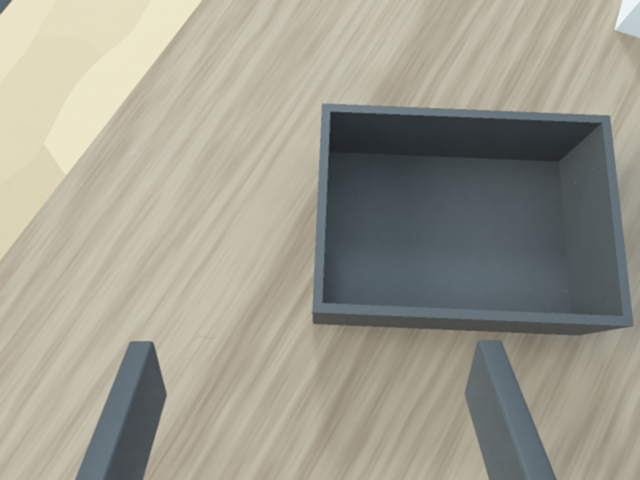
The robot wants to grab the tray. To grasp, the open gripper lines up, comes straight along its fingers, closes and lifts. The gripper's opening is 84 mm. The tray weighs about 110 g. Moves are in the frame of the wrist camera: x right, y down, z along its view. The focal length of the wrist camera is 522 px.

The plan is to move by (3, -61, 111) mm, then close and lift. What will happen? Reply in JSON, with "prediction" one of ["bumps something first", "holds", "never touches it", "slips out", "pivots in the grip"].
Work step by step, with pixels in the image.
Open fingertips: (236, 186) and (409, 186)
Their height above the table: 28 mm
Way in: clear.
The fingers overlap it by 45 mm from their tips.
Width at the pads: 5 mm
Once gripped, the pads press on it head-on.
Weight: about 110 g
Center of mass: (451, 227)
The pads can hold that.
Answer: {"prediction": "holds"}

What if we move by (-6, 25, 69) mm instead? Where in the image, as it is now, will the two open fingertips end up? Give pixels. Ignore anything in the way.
(197, 388) and (404, 387)
